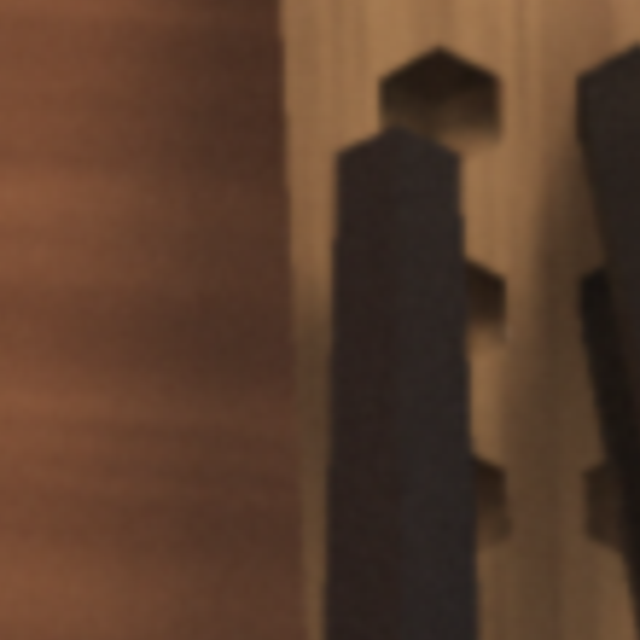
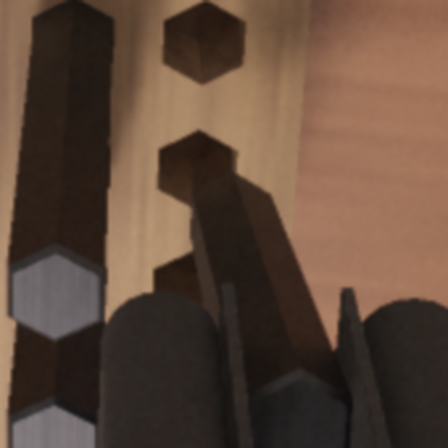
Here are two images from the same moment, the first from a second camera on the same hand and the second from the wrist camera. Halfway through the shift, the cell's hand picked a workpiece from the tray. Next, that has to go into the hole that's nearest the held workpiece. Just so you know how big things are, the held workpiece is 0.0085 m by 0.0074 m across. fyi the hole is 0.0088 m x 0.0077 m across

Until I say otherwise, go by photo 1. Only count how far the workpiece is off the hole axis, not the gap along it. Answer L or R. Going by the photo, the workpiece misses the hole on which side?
L

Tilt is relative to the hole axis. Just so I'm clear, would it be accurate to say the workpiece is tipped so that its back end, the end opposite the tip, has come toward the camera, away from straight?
No

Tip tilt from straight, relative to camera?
14° toward the camera.

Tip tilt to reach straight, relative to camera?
14° away from the camera.

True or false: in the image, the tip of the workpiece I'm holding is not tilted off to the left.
True
